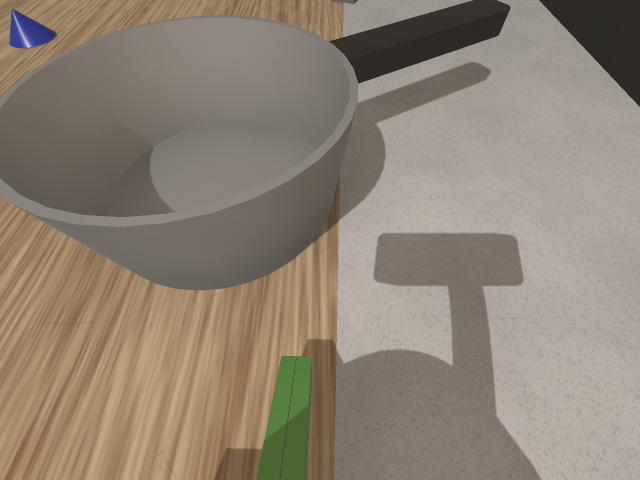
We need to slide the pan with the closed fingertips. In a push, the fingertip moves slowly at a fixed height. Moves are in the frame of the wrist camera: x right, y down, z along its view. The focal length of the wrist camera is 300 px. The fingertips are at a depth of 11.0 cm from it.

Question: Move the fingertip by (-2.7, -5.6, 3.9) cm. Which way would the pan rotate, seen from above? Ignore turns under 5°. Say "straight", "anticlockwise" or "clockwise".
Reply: straight

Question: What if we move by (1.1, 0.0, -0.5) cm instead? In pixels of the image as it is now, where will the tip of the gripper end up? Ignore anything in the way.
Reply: (326, 374)
